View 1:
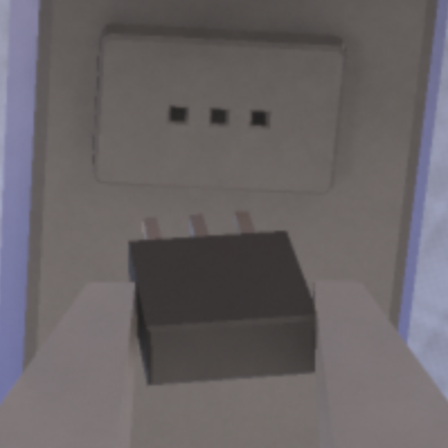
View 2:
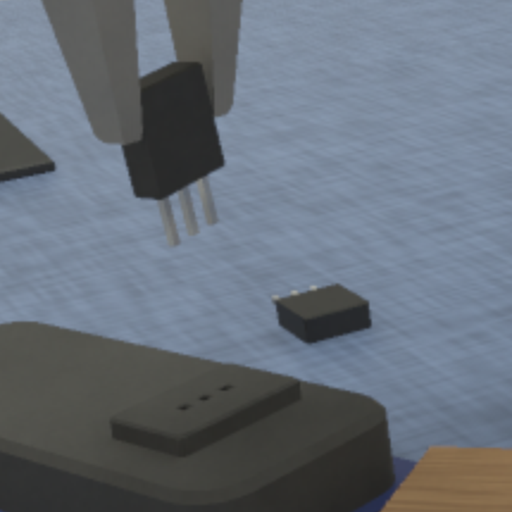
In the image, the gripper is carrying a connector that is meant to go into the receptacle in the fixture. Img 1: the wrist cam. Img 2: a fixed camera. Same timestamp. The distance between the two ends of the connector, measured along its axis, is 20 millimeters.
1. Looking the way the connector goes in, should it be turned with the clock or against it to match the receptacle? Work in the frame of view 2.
With it

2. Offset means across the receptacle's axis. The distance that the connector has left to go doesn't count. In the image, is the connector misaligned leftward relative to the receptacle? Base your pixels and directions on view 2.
No

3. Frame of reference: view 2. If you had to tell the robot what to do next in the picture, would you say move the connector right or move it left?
I'd say move it left.

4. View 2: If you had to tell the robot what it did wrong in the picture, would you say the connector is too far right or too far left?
I'd say it's too far right.

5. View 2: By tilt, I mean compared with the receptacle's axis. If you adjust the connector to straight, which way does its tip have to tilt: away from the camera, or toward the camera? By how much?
Toward the camera, 3.4 degrees

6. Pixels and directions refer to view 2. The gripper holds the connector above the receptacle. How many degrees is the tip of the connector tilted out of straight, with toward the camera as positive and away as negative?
-3.4°

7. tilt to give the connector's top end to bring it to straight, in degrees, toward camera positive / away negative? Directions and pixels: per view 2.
-3.4°

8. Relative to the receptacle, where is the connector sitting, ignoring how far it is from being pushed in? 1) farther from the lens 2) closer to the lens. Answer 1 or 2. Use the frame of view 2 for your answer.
1

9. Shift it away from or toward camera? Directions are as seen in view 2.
Toward

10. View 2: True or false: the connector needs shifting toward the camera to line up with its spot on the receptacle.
True

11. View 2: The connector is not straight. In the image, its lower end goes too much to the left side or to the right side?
right

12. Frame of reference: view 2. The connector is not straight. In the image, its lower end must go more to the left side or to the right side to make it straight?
left

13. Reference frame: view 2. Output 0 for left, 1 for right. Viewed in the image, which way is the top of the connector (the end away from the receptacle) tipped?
0
